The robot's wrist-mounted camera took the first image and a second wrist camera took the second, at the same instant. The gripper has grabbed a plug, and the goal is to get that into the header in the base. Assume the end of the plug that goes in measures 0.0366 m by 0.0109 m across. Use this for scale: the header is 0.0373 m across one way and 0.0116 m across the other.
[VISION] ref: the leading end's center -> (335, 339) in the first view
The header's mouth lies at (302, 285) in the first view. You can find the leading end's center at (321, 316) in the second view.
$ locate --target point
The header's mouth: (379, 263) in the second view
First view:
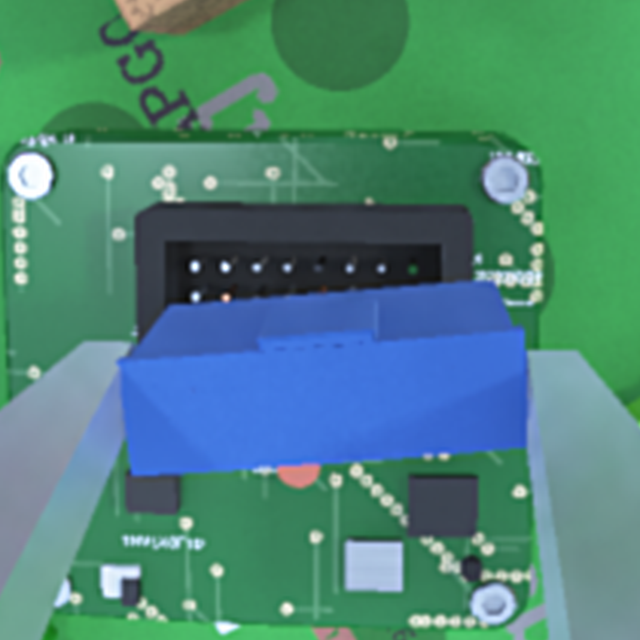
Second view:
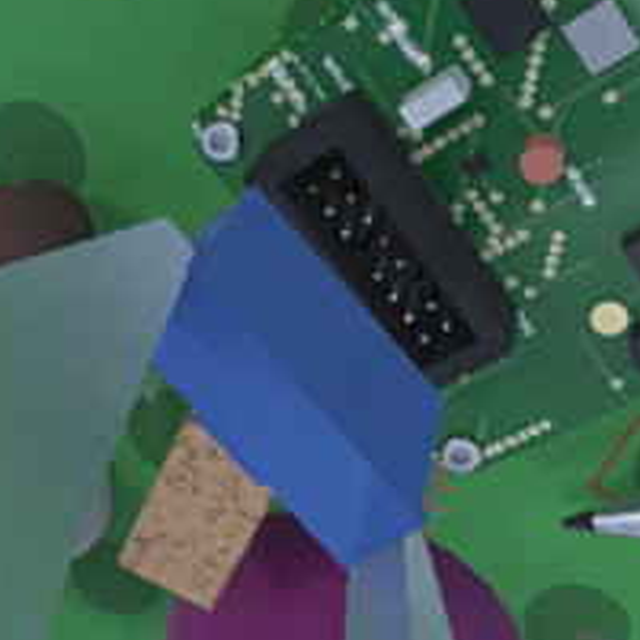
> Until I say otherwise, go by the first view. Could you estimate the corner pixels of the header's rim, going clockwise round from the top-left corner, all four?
(164, 240), (442, 243), (441, 330), (165, 325)

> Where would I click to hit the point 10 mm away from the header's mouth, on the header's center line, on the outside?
(295, 298)

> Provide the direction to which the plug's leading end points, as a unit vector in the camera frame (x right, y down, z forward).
[0.01, -0.14, 0.99]

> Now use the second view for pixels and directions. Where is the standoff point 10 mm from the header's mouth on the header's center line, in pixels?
(366, 294)

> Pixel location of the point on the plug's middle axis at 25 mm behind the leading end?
(273, 420)

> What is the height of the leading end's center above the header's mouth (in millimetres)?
27.8 mm

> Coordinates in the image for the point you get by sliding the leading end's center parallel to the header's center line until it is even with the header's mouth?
(362, 227)

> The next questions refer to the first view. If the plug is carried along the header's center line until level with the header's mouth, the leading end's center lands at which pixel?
(348, 296)

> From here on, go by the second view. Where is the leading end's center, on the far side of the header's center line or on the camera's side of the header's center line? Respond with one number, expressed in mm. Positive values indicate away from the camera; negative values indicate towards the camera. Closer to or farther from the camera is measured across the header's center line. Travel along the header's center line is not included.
-4.6

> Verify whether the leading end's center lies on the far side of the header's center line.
no

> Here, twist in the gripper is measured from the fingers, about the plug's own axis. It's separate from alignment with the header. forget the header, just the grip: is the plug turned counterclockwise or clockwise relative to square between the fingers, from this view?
counterclockwise

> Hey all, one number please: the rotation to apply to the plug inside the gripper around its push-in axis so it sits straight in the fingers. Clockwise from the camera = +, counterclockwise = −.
5°

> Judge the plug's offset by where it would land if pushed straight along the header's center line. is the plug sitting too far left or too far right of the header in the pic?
too far left

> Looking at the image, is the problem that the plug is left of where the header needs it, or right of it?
It's left of it.

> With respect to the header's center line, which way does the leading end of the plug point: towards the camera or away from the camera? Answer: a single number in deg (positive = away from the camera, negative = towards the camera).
+2

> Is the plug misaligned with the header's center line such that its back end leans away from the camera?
no

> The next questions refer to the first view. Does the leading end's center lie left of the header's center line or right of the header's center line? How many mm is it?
right, 6.2 mm

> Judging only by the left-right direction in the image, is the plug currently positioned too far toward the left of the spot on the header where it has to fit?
No
